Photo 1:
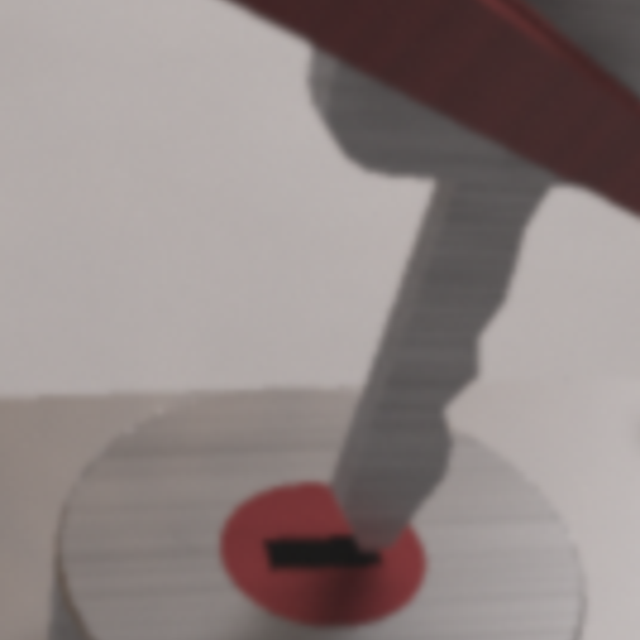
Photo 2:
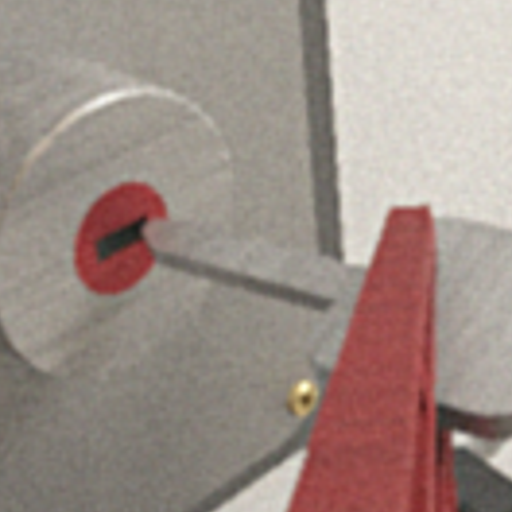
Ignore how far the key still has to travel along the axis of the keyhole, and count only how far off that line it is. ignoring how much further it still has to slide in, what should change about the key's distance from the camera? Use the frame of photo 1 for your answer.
make it closer

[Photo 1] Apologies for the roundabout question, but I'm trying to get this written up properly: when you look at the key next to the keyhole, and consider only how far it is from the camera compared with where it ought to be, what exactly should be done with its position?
Move it closer to the camera

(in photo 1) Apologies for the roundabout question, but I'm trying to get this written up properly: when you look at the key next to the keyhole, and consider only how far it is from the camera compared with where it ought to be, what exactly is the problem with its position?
It's too far from the camera

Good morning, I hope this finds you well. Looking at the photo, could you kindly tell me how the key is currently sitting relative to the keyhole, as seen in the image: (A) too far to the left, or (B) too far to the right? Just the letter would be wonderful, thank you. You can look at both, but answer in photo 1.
B

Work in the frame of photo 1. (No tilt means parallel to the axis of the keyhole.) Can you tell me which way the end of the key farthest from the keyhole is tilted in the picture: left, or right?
Right

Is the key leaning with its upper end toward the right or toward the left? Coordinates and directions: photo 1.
Its upper end is leaning toward the right.

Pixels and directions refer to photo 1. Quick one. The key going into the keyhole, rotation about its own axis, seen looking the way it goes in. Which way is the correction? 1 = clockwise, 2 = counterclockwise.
1

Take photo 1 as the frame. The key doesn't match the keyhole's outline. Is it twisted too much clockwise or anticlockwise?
anticlockwise

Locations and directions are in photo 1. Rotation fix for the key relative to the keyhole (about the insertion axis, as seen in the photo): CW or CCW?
CW

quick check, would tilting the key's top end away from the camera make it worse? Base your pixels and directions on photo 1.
yes

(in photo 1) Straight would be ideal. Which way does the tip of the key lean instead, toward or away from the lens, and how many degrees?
Toward the lens, 4°
